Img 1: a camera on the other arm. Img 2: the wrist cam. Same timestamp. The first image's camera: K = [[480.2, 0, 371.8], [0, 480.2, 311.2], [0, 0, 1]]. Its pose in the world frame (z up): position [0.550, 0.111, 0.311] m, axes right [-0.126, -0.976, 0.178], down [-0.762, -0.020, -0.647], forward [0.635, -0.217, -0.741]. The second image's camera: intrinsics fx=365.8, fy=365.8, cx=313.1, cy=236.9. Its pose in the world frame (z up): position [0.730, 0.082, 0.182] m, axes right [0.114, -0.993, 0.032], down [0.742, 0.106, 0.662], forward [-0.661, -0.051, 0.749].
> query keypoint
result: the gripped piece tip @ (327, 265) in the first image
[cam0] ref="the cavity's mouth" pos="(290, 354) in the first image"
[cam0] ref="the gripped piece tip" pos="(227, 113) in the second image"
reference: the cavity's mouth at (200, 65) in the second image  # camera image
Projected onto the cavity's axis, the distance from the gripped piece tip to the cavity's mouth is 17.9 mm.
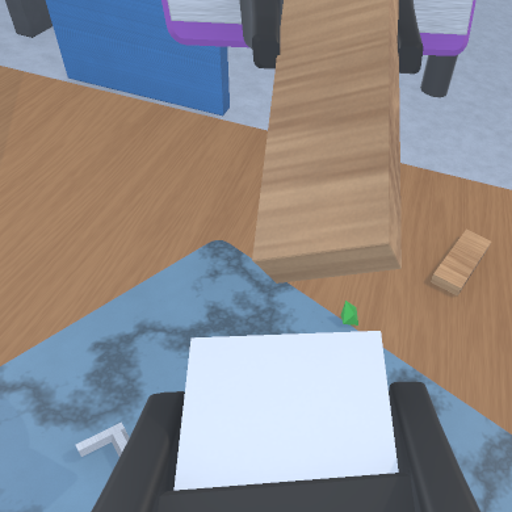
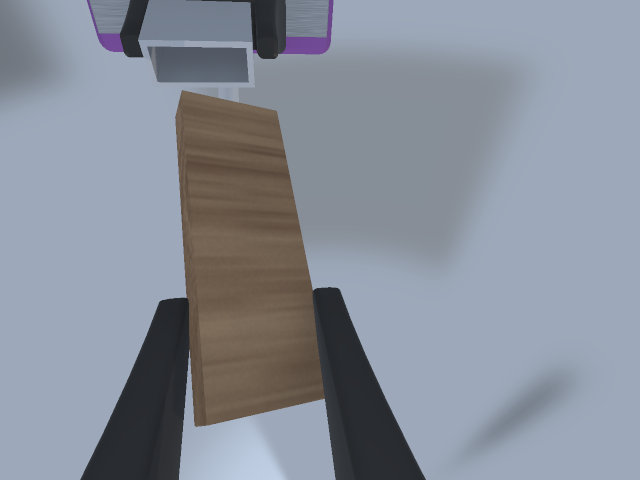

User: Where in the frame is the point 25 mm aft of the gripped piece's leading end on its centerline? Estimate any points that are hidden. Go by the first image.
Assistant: (332, 168)

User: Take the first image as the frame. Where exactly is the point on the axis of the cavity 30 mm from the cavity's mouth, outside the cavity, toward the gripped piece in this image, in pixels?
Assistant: (289, 237)

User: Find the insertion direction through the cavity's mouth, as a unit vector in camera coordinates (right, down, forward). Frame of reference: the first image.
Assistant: [0.10, 0.85, -0.52]

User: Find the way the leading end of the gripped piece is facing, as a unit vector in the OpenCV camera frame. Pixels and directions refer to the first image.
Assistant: [-0.01, 0.93, -0.38]

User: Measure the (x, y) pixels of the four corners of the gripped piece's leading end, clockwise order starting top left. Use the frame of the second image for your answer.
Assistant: (181, 89), (276, 110), (264, 132), (175, 116)

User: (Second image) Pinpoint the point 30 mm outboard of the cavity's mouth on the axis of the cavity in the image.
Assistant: (195, 126)

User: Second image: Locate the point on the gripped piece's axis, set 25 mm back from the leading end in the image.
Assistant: (236, 180)

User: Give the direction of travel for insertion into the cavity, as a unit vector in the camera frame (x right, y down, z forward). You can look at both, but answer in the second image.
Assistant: [-0.12, -0.83, 0.55]

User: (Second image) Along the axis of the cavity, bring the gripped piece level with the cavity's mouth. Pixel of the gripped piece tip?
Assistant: (227, 79)

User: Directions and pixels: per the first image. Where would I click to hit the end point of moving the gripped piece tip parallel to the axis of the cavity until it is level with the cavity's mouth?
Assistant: (332, 340)

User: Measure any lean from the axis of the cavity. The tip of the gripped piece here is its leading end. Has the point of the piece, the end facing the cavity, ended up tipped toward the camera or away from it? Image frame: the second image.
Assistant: Toward the camera

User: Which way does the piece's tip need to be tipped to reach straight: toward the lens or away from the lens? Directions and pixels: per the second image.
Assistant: Away from the lens, by 9°.

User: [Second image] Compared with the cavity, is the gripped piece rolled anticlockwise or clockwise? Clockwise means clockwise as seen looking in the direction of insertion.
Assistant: Clockwise

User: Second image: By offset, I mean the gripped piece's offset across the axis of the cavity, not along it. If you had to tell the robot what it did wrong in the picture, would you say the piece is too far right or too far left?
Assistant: I'd say it's too far right.

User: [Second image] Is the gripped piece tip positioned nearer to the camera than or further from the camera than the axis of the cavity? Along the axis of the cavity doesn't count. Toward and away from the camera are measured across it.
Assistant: Further

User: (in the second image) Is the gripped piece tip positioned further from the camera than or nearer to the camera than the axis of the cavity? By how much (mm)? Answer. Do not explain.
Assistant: 3.3 mm further

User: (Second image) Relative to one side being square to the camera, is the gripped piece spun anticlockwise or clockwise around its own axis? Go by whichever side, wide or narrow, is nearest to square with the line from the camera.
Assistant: Clockwise

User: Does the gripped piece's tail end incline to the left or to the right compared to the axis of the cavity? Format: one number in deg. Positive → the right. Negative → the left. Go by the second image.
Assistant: 7

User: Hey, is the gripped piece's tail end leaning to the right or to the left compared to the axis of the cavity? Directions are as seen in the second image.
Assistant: Right

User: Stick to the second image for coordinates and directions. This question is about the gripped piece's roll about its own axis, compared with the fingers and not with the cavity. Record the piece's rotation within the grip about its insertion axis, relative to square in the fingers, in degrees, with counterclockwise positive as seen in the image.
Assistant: -22°

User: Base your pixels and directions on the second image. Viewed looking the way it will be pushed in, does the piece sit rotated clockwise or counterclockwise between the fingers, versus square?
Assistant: clockwise

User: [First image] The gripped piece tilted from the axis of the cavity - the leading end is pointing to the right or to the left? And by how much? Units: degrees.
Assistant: 5 degrees left

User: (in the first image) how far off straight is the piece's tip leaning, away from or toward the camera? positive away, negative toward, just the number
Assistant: +10°

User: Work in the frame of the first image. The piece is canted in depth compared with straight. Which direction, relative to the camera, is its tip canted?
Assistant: Away from the camera
